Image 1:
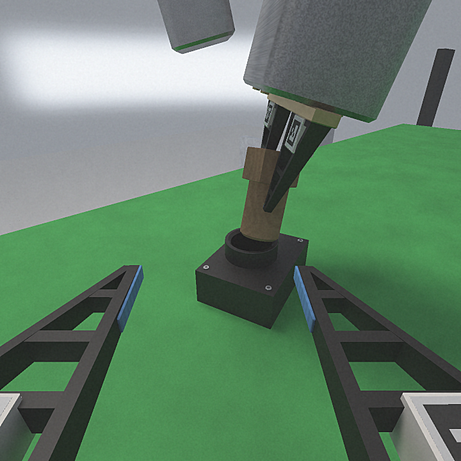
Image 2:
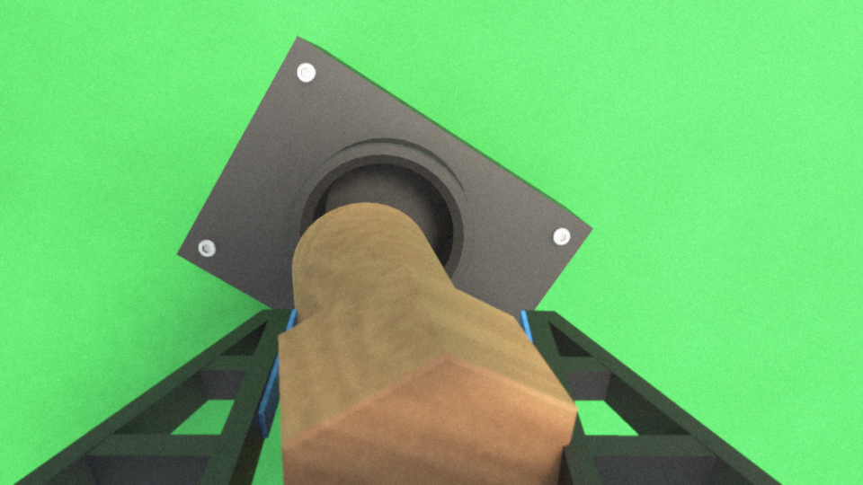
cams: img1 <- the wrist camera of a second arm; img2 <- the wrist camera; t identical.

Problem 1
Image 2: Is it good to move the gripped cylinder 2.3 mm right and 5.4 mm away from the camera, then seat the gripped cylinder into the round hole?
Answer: No. That move goes the wrong way. Swing the gripped cylinder's rear end 16 degrees left and 6 degrees towards the camera, pivoting on its leading end. Move the gripped cylinder 2.3 mm right and 5.4 mm towards the camera. Then slide it straight in.
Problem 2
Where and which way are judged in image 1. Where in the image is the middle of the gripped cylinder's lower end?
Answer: x=258, y=236
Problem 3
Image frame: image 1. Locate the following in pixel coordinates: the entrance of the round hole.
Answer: x=251, y=238
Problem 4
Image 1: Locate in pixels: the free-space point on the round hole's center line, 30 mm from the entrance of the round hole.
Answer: x=253, y=200
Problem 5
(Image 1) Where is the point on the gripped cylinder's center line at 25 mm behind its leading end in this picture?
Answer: x=265, y=201
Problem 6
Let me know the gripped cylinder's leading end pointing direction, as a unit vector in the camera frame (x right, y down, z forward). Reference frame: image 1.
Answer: [-0.17, 0.96, 0.23]
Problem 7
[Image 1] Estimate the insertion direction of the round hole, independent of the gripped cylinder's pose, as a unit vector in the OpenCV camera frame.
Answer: [0.00, 0.88, 0.47]
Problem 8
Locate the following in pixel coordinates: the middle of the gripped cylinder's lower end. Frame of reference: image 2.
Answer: x=361, y=262
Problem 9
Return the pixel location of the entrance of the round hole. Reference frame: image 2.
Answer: x=382, y=236
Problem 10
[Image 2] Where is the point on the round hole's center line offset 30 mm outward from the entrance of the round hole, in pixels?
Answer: x=368, y=282
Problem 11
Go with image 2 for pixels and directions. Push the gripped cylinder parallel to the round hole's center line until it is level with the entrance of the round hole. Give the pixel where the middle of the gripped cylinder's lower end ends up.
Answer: x=363, y=257
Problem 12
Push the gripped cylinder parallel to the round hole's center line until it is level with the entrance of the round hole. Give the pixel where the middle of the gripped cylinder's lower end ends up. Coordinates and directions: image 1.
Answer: x=258, y=241
